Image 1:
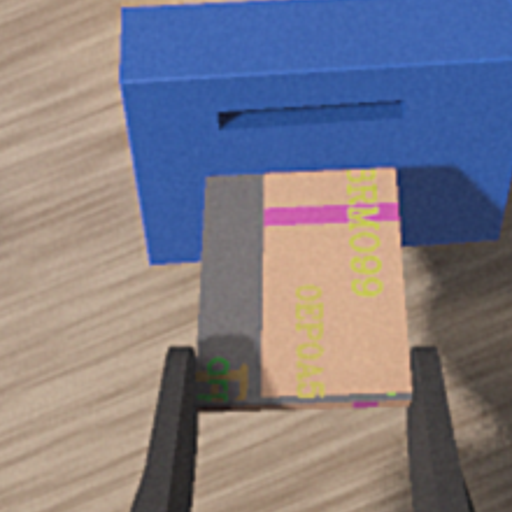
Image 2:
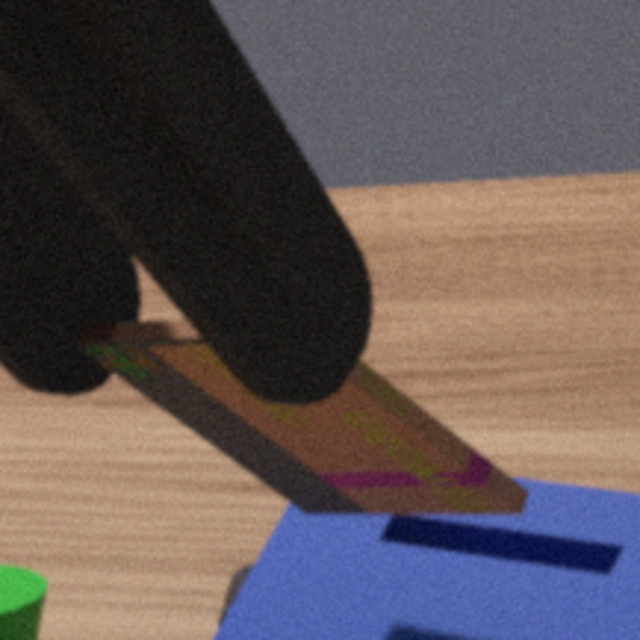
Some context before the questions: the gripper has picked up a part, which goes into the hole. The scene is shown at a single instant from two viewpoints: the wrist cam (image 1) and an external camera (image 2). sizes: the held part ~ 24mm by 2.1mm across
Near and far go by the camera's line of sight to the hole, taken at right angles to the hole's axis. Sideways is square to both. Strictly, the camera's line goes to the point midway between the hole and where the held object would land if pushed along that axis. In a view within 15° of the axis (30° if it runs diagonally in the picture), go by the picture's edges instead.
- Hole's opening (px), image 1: [312, 115]
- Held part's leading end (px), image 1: [300, 176]
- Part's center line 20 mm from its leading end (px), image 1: [301, 312]
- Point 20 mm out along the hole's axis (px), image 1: [331, 219]
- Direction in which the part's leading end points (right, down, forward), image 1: [-0.01, -0.85, 0.53]
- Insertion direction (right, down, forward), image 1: [-0.11, -0.73, 0.67]
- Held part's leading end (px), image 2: [417, 504]
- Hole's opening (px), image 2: [498, 543]
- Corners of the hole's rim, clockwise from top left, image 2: [393, 512], [624, 546], [609, 575], [378, 540]
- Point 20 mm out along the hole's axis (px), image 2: [397, 402]
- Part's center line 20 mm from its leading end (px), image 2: [275, 397]
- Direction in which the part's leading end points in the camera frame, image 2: [0.58, 0.48, 0.66]
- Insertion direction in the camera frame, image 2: [0.44, 0.63, 0.64]
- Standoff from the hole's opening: 8.9 mm
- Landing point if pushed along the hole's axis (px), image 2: [461, 565]
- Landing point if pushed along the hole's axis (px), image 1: [293, 132]

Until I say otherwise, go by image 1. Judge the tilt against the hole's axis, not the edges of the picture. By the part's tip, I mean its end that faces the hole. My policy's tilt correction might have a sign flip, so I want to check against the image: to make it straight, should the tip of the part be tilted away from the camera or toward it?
The tip should be tilted away from the camera.

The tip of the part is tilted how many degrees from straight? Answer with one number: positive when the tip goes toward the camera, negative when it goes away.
+10.1°

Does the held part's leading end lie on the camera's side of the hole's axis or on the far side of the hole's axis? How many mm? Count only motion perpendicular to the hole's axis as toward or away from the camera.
2.4 mm to the far side

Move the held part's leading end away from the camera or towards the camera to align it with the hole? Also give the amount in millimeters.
2.4 mm towards

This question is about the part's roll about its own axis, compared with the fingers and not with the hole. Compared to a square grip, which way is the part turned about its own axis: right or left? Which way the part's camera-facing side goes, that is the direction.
Left

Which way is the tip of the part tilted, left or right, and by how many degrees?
Right, 6.9 degrees

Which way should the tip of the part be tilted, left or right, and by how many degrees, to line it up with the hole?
Left, 6.9 degrees

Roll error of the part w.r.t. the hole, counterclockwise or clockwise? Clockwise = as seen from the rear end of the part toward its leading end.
Counterclockwise

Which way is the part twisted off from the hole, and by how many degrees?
Counterclockwise, 4.3°

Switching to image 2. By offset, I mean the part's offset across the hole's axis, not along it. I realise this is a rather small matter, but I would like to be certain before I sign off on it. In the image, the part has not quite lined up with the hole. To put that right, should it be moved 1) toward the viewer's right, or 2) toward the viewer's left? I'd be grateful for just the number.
1

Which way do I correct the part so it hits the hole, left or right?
right

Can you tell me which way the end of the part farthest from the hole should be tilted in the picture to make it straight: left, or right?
Right

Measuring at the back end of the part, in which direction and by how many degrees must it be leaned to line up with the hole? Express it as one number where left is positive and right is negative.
-12.1°
